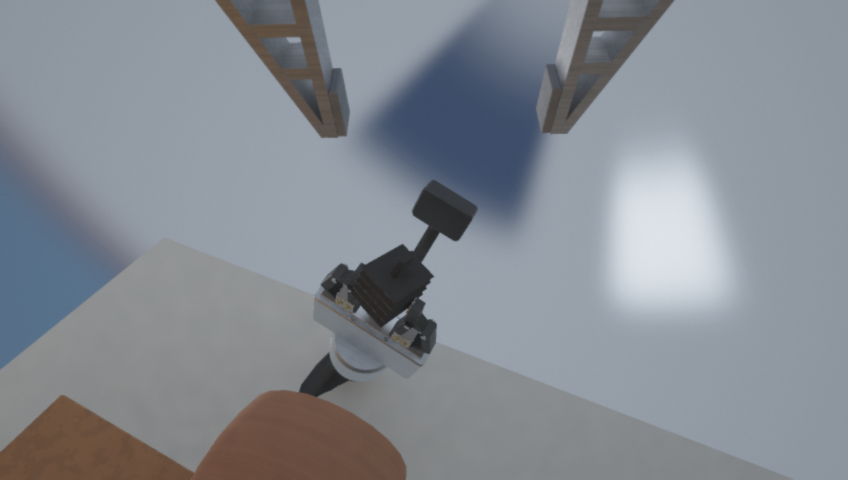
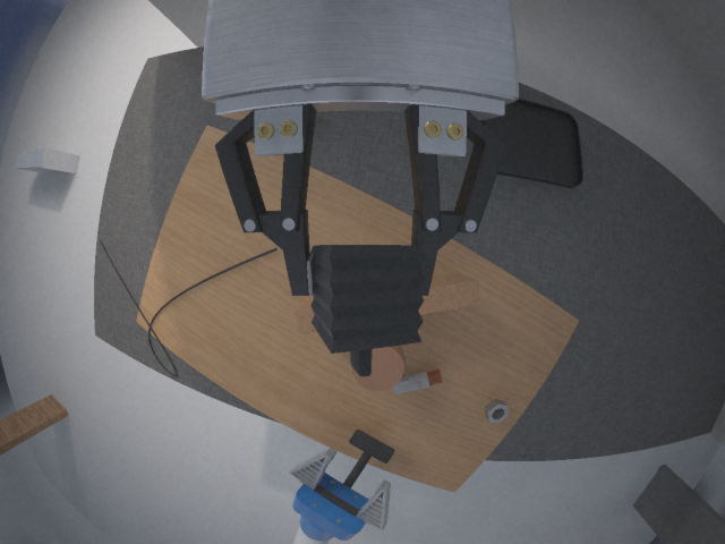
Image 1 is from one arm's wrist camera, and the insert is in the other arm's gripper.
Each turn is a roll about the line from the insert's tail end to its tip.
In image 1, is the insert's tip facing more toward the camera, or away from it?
toward

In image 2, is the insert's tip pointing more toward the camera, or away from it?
away

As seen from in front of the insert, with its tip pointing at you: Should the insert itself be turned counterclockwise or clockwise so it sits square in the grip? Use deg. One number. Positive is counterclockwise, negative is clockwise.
18
